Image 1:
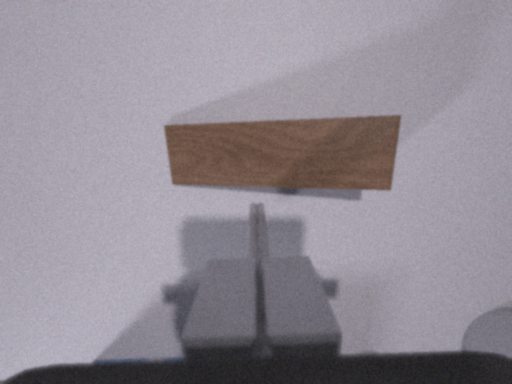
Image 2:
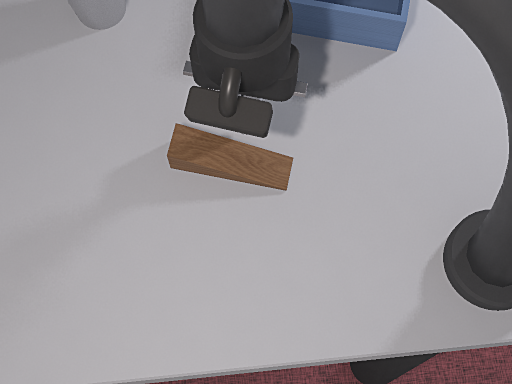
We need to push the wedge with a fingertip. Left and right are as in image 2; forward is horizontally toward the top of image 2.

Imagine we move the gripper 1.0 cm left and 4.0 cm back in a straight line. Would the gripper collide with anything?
Yes.
